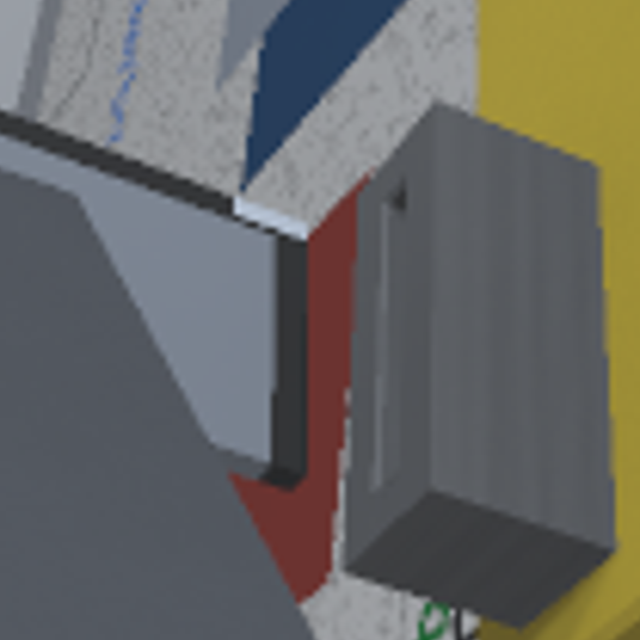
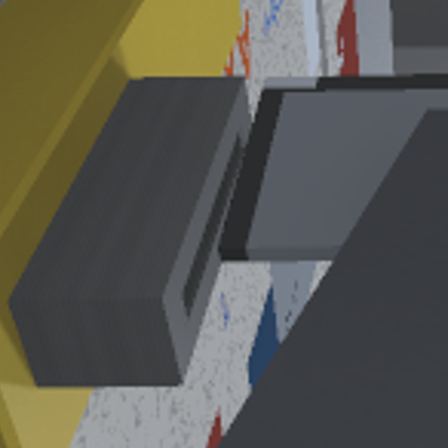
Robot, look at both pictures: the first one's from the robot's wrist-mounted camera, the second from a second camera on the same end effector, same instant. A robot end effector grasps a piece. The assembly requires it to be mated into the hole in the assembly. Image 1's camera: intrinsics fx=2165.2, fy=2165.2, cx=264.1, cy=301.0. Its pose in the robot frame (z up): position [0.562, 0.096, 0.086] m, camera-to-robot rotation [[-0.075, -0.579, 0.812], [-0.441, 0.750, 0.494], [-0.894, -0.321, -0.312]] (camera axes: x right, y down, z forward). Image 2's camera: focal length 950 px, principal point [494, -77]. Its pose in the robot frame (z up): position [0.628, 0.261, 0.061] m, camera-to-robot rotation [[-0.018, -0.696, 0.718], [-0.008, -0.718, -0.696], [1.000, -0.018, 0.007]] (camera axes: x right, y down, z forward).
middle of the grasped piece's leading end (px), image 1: [301, 352]
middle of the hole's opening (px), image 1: [390, 326]
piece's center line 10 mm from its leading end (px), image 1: [172, 306]
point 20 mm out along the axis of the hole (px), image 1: [124, 229]
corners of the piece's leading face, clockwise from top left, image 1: [308, 224], [308, 475], [293, 493], [295, 242]
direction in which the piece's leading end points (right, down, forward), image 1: [0.89, 0.32, 0.31]
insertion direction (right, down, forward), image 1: [0.89, 0.32, 0.31]
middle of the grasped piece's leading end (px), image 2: [244, 161]
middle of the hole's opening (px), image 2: [217, 211]
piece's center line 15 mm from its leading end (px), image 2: [386, 158]
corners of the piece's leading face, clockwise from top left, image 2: [264, 77], [267, 90], [220, 263], [216, 248]
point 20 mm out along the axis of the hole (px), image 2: [403, 208]
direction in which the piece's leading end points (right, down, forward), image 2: [-1.00, 0.02, -0.01]
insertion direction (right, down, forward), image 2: [-1.00, 0.02, -0.01]
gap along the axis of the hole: 3.6 mm
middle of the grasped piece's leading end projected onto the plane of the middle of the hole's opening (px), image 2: [210, 162]
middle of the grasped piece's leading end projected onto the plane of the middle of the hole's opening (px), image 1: [346, 368]
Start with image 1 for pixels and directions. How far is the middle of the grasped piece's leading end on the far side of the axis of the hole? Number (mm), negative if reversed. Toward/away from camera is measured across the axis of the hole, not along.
5.2
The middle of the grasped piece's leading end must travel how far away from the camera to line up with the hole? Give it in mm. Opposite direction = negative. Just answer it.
-5.2
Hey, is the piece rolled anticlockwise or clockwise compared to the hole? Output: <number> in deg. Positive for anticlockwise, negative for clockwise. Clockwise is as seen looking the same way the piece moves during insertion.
6
